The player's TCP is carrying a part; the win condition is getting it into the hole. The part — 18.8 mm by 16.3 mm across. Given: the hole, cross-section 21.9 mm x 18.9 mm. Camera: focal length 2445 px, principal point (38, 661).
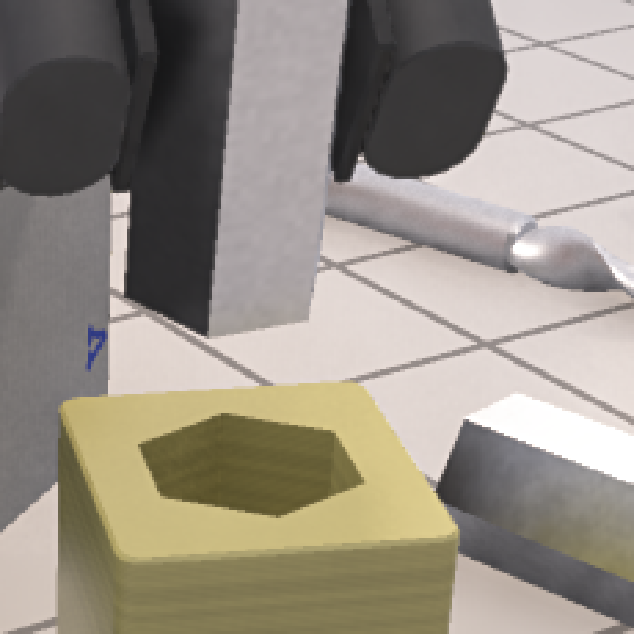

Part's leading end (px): (222, 279)
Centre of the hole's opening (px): (249, 463)
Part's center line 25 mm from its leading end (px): (246, 21)
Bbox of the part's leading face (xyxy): [125, 225, 317, 336]
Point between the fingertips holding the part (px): (250, 123)
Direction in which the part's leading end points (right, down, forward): [-0.03, 0.74, 0.67]
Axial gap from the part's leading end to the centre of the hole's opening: 17.4 mm
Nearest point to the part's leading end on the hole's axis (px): (259, 285)
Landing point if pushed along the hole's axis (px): (213, 456)

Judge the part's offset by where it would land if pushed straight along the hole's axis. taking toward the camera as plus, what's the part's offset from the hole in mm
-1.1 mm

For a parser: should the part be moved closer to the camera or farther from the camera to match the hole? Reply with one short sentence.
It should be moved closer to the camera.

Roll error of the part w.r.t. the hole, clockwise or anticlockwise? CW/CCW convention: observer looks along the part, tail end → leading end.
Clockwise

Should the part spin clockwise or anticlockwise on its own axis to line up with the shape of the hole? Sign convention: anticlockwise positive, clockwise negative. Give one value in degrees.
19

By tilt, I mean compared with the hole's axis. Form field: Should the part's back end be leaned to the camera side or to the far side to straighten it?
The back end should be leaned 11° to the far side.
